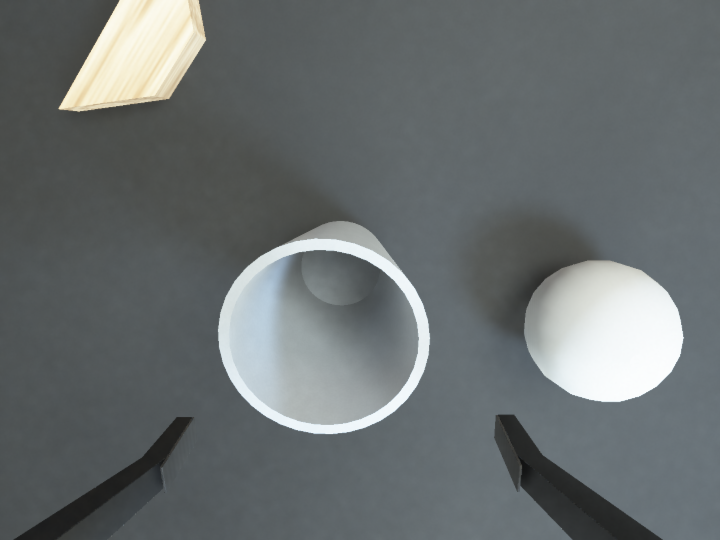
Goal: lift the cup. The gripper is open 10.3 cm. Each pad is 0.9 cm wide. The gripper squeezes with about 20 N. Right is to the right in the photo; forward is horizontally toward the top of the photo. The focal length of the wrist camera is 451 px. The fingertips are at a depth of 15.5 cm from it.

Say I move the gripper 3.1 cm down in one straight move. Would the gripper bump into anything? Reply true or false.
false

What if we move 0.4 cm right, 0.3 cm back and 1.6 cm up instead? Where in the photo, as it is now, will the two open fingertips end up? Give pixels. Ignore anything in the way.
[190, 466] and [519, 464]

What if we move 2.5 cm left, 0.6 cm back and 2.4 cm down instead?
[158, 403] and [414, 401]

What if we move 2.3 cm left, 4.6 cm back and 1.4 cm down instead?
[163, 504] and [417, 503]

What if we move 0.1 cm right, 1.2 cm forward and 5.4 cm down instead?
[239, 334] and [466, 331]

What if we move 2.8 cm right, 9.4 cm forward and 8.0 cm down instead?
[299, 147] and [524, 142]

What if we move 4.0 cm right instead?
[309, 429] and [611, 427]

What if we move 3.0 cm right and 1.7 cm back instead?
[283, 470] and [576, 469]

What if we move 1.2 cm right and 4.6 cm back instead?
[239, 534] and [517, 534]
